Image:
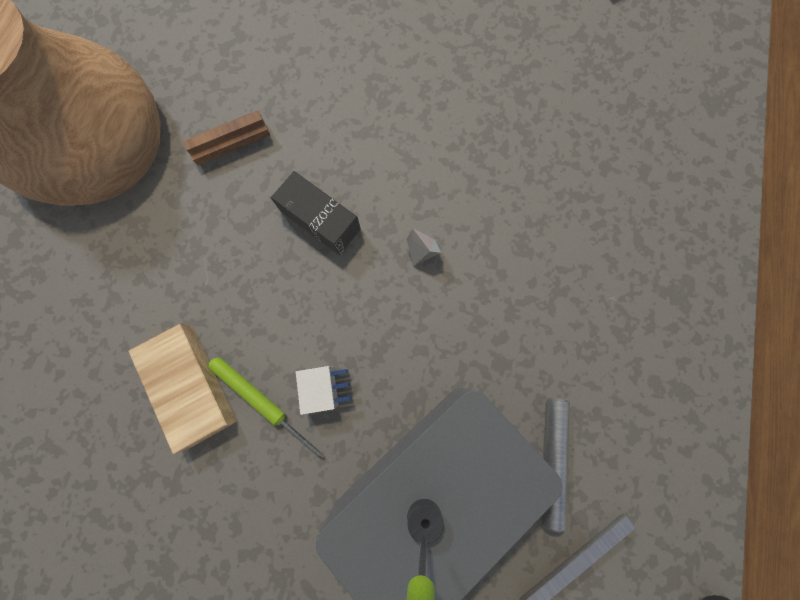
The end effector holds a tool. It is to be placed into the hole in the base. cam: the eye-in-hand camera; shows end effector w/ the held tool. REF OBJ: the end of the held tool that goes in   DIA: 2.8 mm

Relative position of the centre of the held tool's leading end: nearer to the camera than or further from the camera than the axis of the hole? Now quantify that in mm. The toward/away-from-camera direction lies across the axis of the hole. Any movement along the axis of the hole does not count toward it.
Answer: 0 mm
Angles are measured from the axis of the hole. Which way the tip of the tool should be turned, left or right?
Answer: It should be turned to the left.
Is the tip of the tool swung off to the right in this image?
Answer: Yes.
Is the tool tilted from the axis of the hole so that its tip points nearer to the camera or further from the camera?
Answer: nearer
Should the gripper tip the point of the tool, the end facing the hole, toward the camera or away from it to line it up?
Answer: Away from it
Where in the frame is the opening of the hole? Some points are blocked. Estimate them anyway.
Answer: (425,524)
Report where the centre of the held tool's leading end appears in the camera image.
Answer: (423,536)
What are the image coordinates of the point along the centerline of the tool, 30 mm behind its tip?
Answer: (421,580)
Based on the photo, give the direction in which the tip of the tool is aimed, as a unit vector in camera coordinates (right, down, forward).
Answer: [0.09, 0.07, 0.99]
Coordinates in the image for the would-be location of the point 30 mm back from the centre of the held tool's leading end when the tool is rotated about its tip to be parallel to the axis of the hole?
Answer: (428,569)
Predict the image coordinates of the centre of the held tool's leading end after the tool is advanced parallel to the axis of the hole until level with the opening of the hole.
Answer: (422,525)
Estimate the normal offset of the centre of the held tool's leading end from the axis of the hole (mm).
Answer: 2 mm
